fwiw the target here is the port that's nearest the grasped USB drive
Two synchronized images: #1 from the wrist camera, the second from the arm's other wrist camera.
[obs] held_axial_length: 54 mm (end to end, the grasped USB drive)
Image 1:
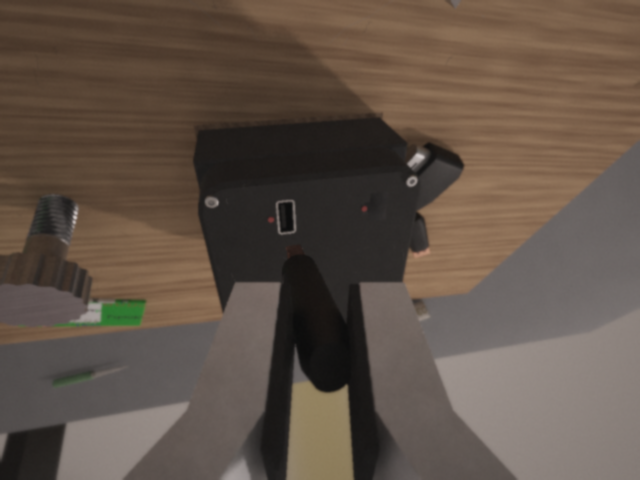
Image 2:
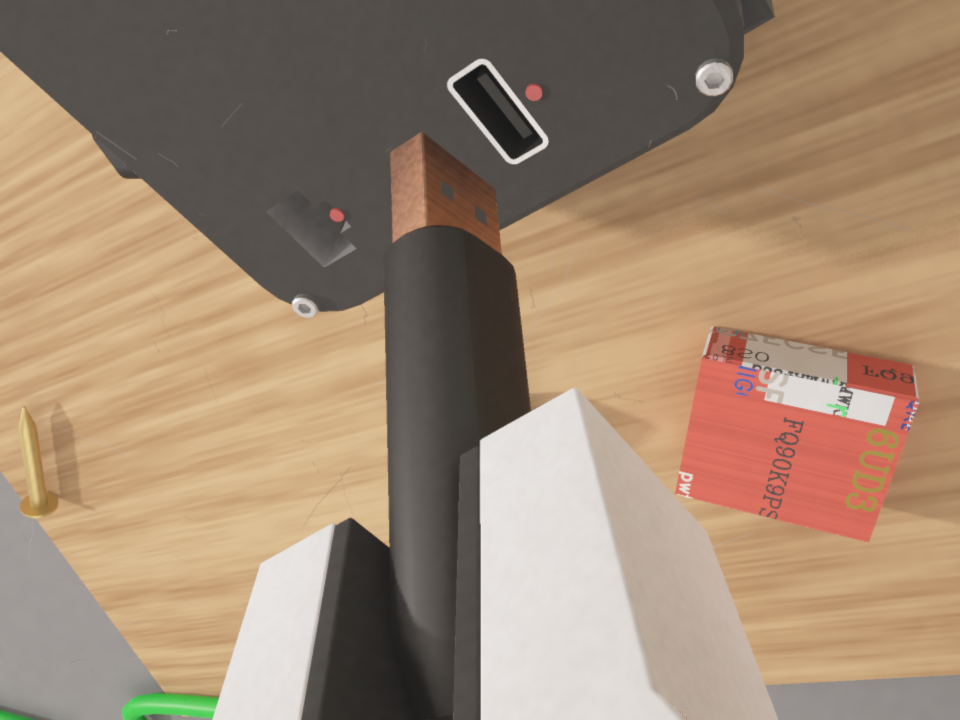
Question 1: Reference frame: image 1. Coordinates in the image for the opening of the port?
(286, 217)

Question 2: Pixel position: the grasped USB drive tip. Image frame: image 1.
(295, 262)

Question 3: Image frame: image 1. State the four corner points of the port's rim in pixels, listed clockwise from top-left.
(277, 202), (292, 201), (294, 231), (280, 233)

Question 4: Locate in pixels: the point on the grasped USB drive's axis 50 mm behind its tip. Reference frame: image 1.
(326, 356)

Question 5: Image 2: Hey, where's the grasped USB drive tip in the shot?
(444, 170)

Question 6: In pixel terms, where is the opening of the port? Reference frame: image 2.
(498, 113)

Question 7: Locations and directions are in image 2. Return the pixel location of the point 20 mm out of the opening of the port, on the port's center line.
(472, 209)

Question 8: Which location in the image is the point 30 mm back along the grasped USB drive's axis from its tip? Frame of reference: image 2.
(461, 432)

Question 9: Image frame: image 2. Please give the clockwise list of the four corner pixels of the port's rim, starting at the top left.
(450, 84), (483, 61), (545, 142), (512, 161)

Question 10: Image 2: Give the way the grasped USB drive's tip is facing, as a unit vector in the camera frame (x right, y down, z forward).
[-0.07, -0.87, 0.49]

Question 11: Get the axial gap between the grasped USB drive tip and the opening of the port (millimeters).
19 mm

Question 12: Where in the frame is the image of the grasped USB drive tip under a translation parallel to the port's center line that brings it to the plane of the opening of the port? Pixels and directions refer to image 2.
(473, 81)

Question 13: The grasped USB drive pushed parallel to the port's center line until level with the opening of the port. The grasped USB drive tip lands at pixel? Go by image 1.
(287, 229)

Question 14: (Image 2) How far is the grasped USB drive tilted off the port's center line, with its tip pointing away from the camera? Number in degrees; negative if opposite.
-12

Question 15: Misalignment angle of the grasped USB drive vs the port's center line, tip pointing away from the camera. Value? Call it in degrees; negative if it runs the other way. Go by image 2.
-12

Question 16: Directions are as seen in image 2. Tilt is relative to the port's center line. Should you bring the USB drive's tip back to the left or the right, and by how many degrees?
The right, 16°

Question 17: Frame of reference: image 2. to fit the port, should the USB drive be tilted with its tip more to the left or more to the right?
right

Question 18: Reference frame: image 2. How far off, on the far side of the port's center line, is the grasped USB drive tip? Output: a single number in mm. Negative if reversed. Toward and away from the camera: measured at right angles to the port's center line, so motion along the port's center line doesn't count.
-3

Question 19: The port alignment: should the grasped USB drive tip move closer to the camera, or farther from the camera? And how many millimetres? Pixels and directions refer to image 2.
Farther, 3 mm

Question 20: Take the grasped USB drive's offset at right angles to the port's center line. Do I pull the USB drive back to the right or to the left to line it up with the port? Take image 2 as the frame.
right

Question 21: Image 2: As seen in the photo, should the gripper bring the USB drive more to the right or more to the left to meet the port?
It should bring it more to the right.
